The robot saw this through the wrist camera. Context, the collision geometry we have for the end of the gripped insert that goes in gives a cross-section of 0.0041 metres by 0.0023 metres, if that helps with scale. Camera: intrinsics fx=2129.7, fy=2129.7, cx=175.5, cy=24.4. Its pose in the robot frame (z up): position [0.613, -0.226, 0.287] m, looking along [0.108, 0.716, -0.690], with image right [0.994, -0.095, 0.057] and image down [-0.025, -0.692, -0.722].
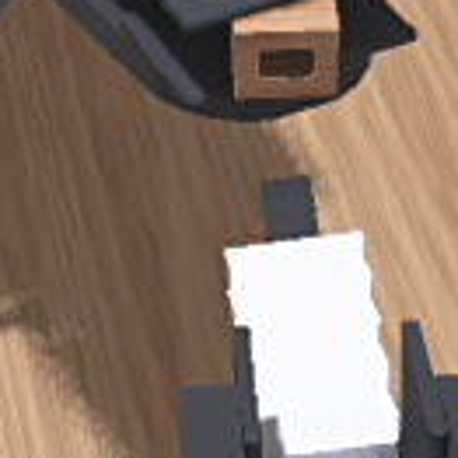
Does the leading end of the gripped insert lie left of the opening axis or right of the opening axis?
Left
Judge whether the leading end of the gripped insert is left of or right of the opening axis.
Left
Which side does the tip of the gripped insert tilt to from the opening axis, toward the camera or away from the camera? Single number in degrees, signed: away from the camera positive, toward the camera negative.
5
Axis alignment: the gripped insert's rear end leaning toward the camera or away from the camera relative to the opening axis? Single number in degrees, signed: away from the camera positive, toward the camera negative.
-5
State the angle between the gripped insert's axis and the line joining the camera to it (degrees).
34°
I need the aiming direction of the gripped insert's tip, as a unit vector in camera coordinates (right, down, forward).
[-0.03, -0.48, 0.87]
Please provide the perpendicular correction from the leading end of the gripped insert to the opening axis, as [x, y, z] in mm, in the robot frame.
[0.4, 0.7, 4.7]
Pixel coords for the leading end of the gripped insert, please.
x=286, y=189
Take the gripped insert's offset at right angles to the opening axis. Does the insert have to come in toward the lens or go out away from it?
in
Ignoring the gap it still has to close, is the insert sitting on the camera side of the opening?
No
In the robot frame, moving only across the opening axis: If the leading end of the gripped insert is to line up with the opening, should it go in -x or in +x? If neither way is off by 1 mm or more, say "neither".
neither
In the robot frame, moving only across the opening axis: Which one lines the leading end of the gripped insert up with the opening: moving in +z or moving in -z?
+z
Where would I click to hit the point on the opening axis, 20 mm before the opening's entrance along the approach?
x=303, y=219
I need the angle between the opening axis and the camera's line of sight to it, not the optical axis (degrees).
36°
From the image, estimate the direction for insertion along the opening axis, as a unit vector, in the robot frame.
[0.08, 0.98, -0.16]
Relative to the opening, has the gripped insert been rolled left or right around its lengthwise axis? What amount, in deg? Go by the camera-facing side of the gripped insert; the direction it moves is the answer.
Left, 6°
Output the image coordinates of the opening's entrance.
x=286, y=64
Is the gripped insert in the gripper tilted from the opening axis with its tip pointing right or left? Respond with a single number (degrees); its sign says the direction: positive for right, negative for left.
-1
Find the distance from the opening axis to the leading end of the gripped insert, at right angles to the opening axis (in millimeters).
4.8 mm
